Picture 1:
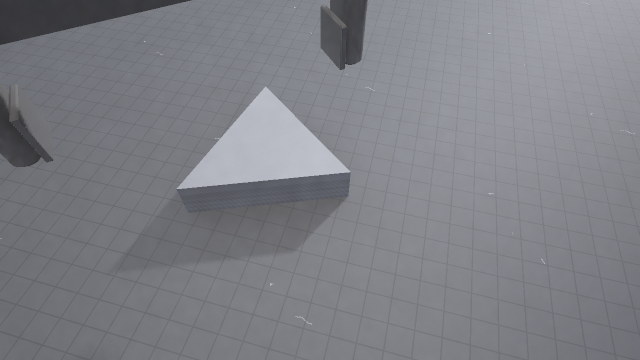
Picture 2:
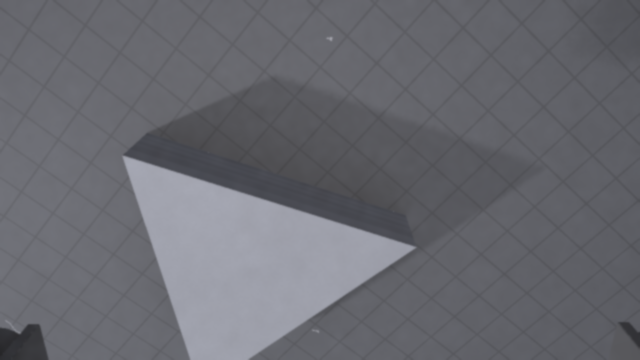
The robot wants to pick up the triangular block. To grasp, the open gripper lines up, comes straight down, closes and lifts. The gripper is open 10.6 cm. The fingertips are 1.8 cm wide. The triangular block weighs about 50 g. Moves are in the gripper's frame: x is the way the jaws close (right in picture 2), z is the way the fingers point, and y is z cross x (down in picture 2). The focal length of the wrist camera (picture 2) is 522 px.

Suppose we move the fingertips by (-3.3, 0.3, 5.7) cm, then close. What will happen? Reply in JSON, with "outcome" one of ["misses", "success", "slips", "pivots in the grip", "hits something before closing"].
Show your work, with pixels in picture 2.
Open fingertips: (34, 235) and (392, 234)
Their height above the table: 0.8 cm
Way in: a finger hits the triangular block at (400, 242).
Answer: {"outcome": "hits something before closing"}
